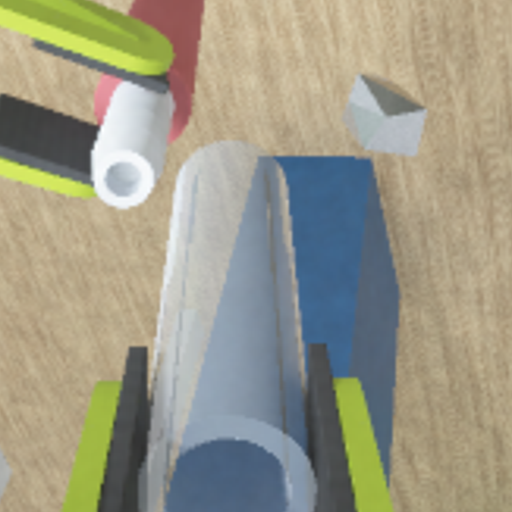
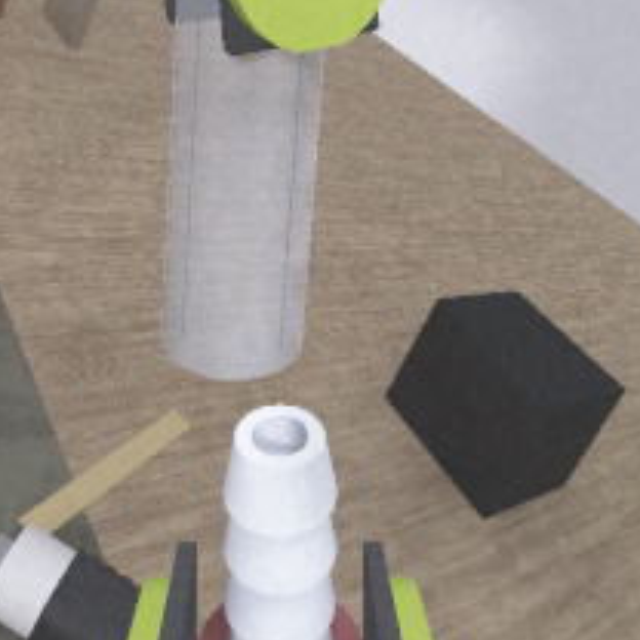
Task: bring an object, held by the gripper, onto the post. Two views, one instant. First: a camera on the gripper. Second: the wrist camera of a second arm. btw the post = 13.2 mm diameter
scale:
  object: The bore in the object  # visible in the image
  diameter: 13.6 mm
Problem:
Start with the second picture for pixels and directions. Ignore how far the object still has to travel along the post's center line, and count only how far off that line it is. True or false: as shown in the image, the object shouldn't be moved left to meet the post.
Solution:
True
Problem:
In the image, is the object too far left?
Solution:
Yes
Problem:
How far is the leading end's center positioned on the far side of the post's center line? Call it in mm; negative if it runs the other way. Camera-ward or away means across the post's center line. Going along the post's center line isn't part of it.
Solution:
+17.9
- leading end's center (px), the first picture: (231, 190)
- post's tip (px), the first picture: (123, 179)
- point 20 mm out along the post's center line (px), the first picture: (104, 249)
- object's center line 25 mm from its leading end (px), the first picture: (229, 295)
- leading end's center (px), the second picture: (231, 338)
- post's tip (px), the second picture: (280, 435)
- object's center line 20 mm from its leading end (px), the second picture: (240, 199)
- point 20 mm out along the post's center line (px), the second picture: (280, 272)
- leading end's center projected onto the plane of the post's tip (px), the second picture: (232, 344)
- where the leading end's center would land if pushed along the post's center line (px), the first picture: (231, 187)
